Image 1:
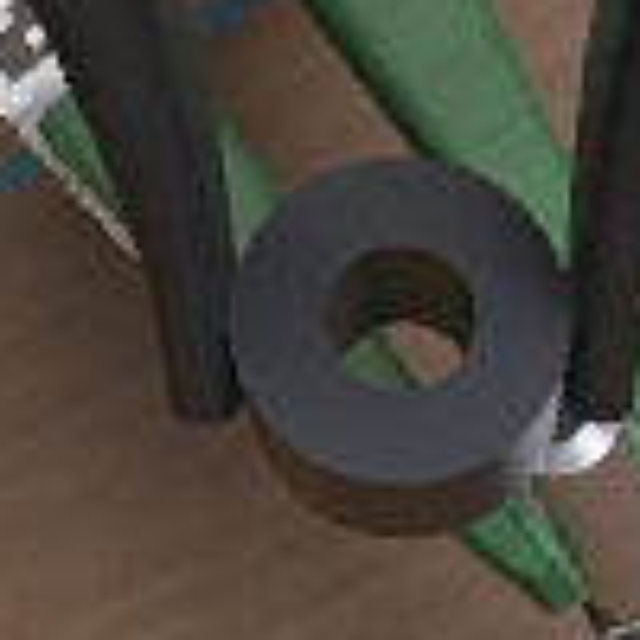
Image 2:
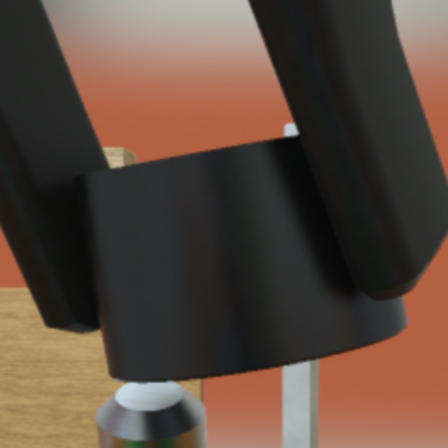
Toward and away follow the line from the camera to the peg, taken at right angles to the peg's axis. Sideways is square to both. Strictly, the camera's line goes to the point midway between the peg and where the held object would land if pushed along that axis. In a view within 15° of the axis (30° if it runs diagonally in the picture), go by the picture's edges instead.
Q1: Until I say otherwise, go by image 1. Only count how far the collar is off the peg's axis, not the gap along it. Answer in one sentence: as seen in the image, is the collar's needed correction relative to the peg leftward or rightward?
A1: Its needed correction is rightward.
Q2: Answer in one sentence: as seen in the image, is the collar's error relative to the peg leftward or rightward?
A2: Its error is leftward.
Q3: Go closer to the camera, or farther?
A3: Closer.
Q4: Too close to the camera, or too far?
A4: Too far.
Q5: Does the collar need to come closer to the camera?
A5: Yes.
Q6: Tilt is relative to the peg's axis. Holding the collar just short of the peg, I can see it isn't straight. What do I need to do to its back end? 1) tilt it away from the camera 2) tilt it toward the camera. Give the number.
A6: 1
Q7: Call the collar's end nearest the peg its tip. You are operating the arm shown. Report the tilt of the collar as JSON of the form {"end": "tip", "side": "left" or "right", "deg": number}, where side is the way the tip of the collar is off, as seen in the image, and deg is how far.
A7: {"end": "tip", "side": "left", "deg": 9}
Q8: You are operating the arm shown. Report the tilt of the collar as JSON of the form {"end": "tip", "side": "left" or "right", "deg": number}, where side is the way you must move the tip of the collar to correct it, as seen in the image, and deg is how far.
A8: {"end": "tip", "side": "right", "deg": 9}
